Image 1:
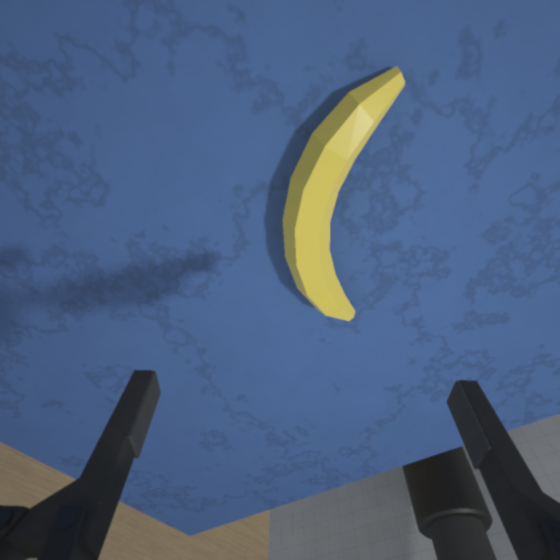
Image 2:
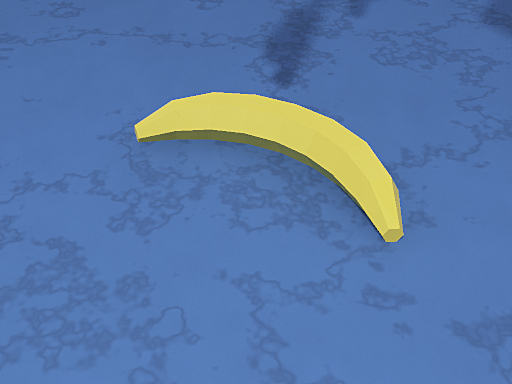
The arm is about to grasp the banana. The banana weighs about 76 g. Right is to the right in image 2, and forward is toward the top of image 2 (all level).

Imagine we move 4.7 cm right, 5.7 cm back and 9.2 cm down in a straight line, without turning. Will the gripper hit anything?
No
